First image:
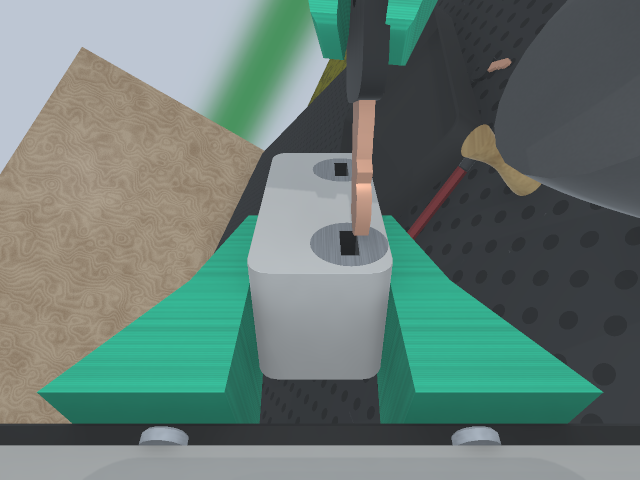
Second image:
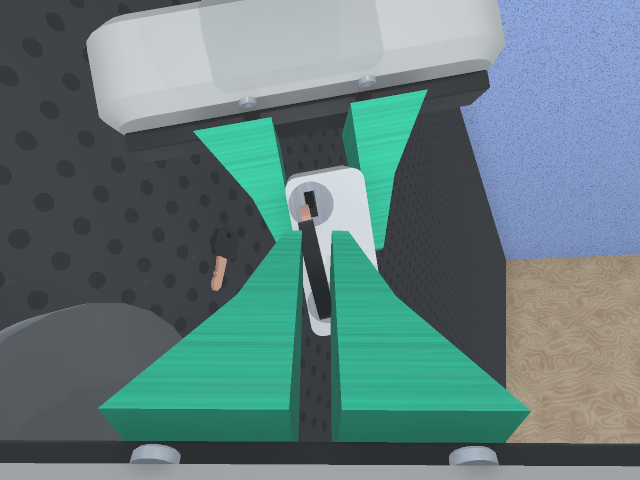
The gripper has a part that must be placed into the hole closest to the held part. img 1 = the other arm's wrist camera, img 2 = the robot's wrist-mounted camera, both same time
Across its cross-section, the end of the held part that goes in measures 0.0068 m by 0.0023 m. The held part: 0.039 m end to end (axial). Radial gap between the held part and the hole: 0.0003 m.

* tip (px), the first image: (360, 233)
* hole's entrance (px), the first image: (349, 242)
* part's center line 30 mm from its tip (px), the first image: (365, 33)
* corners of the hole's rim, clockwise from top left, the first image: (339, 230), (356, 230), (359, 255), (341, 255)
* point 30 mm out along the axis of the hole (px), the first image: (358, 40)
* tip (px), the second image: (305, 209)
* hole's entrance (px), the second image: (311, 204)
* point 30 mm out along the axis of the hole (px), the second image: (316, 221)
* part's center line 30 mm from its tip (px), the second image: (316, 268)
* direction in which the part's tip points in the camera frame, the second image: [-0.11, -0.49, 0.87]
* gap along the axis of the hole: 1 mm
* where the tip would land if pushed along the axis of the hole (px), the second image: (305, 209)
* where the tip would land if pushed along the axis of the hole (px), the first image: (360, 239)
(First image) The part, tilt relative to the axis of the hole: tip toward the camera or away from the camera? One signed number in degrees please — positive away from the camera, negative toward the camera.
-18
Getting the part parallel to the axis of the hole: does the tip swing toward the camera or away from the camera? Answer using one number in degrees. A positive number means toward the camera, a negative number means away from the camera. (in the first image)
-18
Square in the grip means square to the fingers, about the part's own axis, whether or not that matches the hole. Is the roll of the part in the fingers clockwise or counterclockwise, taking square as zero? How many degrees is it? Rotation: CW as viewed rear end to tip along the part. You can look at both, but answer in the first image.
counterclockwise, 12°
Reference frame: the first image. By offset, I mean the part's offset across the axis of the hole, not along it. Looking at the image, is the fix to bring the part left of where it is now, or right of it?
The fix is to bring it left.
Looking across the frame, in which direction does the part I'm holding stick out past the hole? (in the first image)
To the right.
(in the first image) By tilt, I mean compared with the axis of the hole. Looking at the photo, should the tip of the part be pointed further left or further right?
It should be pointed further left.
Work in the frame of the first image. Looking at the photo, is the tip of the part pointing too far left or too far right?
It's pointing too far right.
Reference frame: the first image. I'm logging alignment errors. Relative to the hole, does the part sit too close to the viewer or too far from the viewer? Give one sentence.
It sits too far from the viewer.
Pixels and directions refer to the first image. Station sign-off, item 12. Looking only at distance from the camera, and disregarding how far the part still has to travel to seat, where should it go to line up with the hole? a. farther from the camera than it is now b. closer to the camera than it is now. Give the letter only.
b
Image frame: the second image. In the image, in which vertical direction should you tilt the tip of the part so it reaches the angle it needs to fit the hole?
Down
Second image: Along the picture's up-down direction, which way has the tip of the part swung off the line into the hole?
Upward
